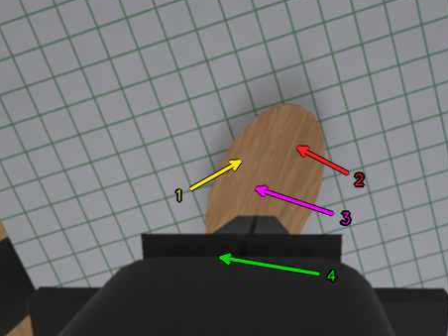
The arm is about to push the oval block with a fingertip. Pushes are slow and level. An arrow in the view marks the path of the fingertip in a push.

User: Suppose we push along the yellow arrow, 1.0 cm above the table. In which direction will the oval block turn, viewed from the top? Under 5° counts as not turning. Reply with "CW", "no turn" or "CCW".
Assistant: CW

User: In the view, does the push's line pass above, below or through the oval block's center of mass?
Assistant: Above it

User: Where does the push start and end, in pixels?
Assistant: From [191, 188] to [239, 161]
